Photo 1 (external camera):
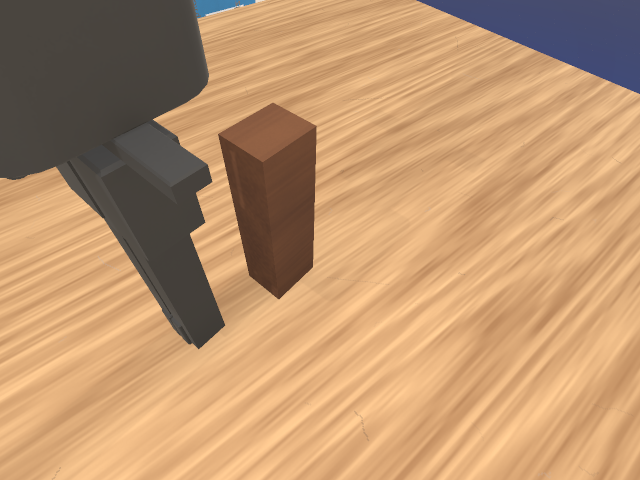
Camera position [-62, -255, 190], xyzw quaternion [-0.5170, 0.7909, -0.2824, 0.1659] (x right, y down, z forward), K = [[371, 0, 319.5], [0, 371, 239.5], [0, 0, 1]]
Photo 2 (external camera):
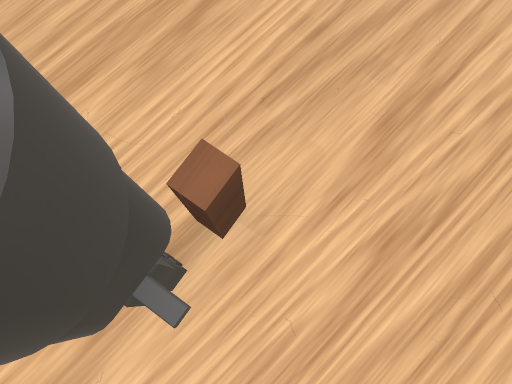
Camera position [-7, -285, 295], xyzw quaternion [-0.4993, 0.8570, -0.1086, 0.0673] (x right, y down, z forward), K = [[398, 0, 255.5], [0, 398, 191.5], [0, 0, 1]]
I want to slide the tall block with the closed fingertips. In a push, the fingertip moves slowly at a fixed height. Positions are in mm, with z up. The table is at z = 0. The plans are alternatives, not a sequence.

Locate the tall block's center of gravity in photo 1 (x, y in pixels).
[276, 215]

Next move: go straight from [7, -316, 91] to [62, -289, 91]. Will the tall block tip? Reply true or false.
true

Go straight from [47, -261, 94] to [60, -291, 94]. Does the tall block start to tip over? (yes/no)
yes
